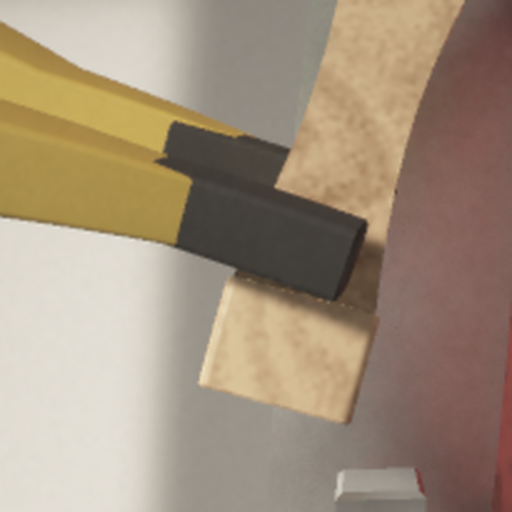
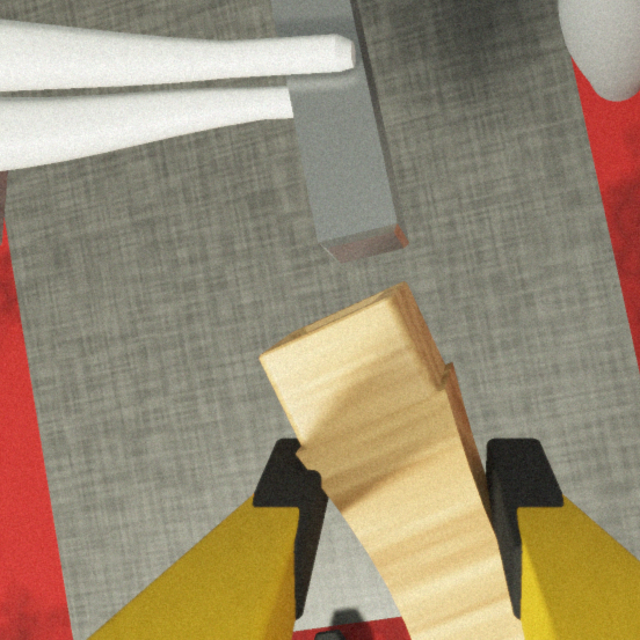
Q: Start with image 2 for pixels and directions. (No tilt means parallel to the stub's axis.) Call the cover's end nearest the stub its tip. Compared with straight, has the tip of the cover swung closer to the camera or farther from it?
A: closer
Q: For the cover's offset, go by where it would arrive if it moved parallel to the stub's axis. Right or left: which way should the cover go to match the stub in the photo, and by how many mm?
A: Right, 6 mm
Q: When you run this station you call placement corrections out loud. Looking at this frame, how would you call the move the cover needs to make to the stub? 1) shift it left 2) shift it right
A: 2
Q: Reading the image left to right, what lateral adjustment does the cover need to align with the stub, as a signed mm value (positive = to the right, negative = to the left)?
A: +6 mm
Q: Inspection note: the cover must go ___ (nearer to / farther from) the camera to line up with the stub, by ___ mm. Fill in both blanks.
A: Farther from, 12 mm
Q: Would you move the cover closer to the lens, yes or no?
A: No
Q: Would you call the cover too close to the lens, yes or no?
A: Yes
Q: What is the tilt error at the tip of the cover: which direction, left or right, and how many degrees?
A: Left, 14°
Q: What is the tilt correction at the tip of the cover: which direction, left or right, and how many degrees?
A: Right, 14°
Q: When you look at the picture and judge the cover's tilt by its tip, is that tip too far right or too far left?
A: The tip is too far left.
